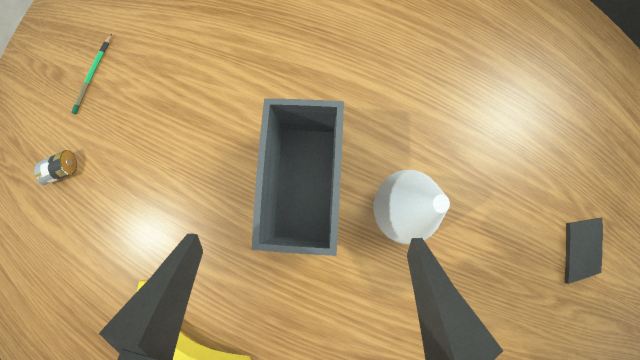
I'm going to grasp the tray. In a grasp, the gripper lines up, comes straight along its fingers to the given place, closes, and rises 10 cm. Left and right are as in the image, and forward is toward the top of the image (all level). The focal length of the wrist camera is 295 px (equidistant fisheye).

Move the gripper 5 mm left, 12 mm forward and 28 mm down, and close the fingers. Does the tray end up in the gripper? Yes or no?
Yes

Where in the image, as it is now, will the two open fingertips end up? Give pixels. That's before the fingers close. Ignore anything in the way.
[211, 217] and [387, 220]

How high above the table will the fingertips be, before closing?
57 mm

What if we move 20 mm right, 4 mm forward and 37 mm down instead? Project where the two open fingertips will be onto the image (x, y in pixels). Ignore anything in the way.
[255, 232] and [423, 233]

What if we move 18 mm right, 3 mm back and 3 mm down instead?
[235, 249] and [440, 249]

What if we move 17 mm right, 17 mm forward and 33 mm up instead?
[206, 207] and [473, 209]
